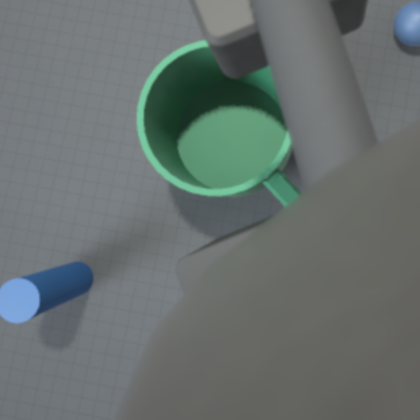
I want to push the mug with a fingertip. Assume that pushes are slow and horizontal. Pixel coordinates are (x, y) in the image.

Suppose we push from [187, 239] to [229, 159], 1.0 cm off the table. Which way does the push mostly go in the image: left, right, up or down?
up

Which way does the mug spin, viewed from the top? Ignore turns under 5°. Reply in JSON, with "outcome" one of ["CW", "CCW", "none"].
{"outcome": "none"}
